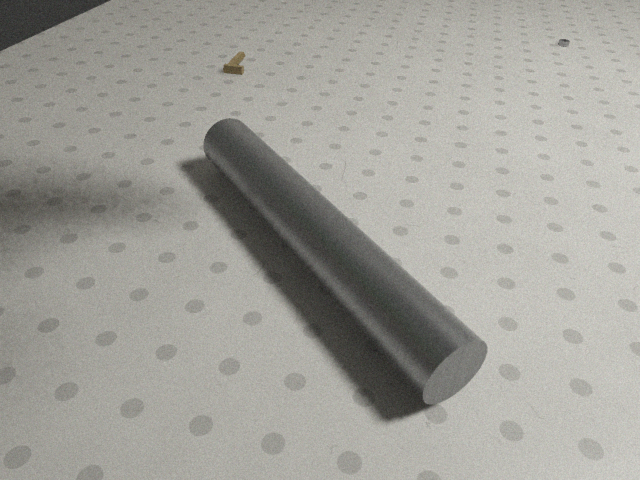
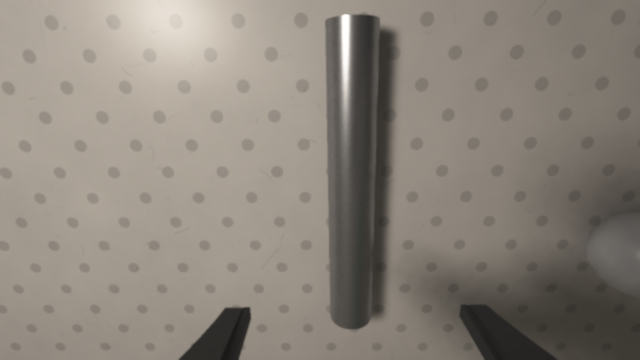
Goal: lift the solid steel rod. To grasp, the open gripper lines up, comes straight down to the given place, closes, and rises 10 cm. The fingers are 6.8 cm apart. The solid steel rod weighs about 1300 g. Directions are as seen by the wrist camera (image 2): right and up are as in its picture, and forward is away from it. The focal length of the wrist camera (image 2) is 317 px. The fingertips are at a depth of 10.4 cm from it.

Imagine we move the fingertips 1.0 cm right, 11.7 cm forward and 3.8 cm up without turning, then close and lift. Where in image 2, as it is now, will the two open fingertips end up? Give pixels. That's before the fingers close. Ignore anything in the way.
(302, 187) and (399, 186)

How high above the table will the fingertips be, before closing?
1.3 cm

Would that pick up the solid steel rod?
Yes

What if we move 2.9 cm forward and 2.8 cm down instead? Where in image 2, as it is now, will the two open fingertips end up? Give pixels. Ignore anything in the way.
(265, 349) and (429, 347)

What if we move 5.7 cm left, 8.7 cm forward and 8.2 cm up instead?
(187, 115) and (299, 113)
